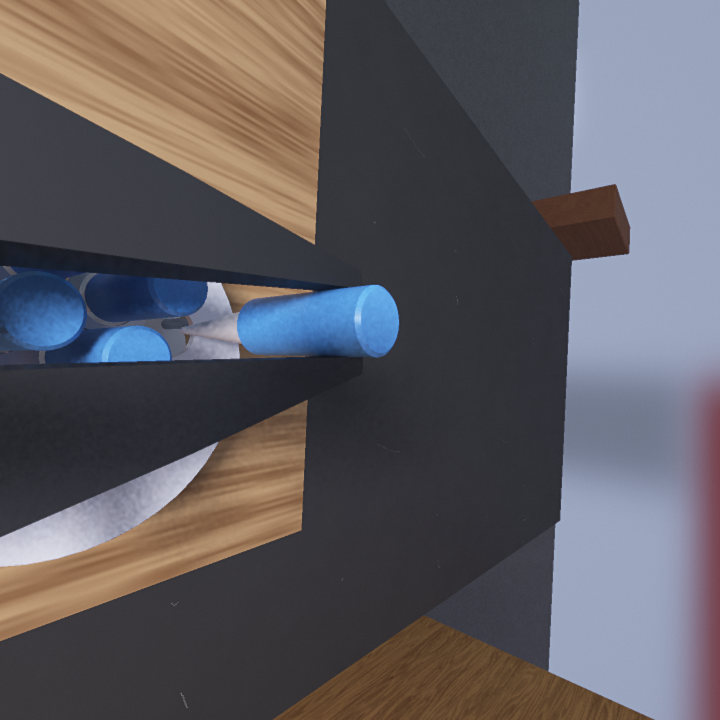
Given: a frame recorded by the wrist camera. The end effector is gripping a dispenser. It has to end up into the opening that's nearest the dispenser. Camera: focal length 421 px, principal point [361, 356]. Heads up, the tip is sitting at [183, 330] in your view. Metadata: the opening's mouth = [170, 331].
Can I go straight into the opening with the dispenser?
Yes. It's lined up and straight, so slide it straight in.
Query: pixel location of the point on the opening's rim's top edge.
[168, 305]
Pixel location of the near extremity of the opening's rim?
[143, 332]
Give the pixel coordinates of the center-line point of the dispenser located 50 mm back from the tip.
[270, 326]
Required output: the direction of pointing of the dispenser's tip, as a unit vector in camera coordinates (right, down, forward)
[-0.78, -0.01, 0.62]
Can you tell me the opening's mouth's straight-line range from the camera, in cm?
17.5 cm
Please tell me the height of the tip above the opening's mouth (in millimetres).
7.3 mm
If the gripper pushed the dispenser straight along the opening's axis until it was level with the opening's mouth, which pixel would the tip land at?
[173, 330]
